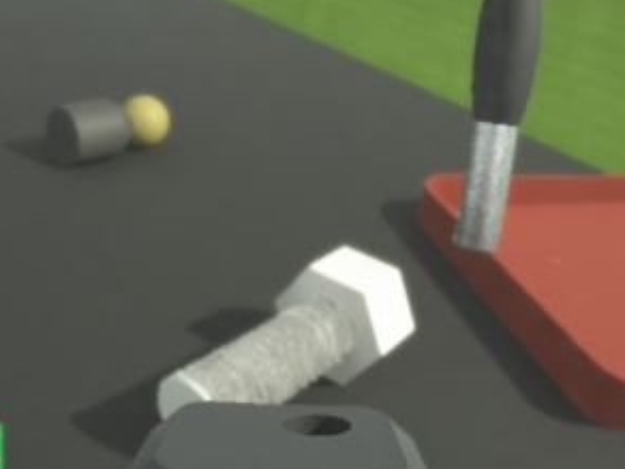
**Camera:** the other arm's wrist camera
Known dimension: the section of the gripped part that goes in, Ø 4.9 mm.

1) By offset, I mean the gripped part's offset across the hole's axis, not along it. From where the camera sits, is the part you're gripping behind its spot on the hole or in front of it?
Behind
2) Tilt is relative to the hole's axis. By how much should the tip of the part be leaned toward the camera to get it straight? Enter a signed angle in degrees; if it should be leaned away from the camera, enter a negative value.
6°
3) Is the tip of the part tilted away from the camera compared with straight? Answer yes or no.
yes
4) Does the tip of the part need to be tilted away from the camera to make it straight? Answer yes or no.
no
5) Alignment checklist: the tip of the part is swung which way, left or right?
left
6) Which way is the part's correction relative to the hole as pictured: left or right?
Left
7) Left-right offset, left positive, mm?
-13.7 mm
